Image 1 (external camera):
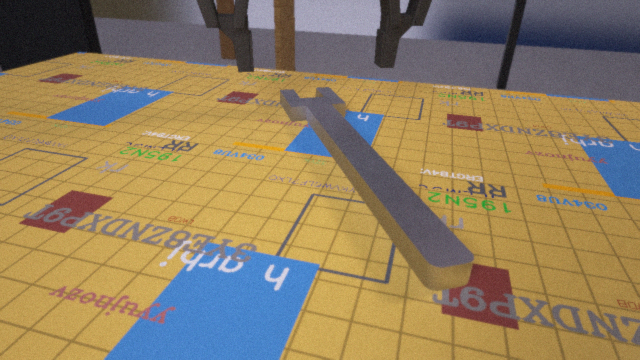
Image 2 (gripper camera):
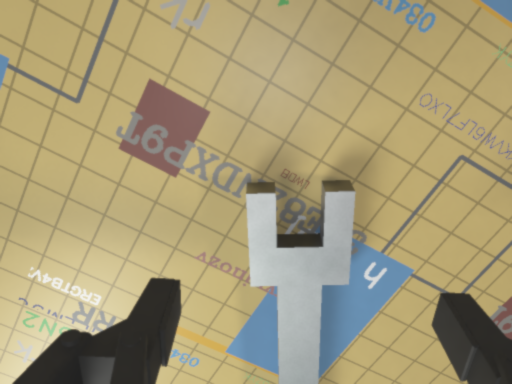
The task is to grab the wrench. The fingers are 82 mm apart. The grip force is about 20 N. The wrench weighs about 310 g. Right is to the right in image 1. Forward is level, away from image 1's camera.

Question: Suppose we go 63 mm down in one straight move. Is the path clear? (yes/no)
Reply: no
